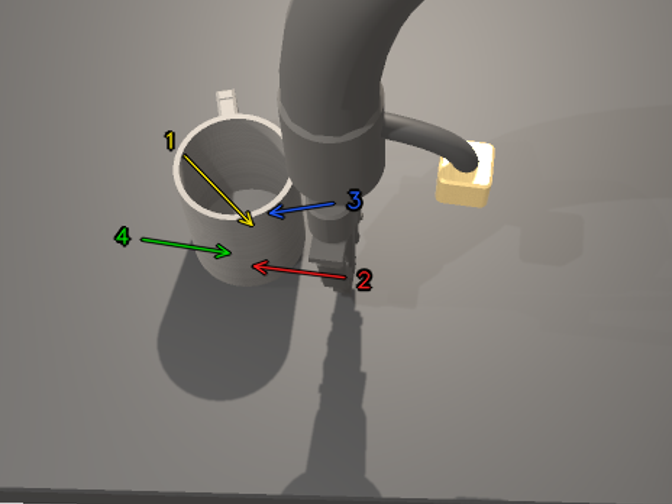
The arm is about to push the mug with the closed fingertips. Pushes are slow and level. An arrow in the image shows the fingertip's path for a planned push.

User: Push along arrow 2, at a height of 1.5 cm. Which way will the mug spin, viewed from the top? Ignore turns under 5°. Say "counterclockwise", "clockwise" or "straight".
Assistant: clockwise
